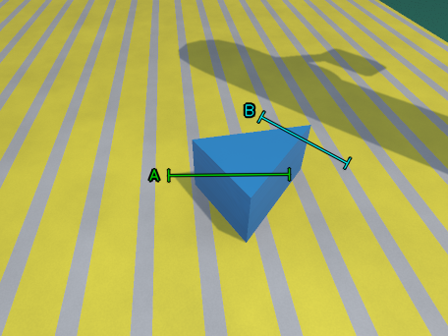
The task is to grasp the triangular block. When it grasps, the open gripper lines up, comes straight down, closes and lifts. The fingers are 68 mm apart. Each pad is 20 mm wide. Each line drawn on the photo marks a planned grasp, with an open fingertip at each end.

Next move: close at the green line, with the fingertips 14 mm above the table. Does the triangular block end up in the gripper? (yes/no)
no
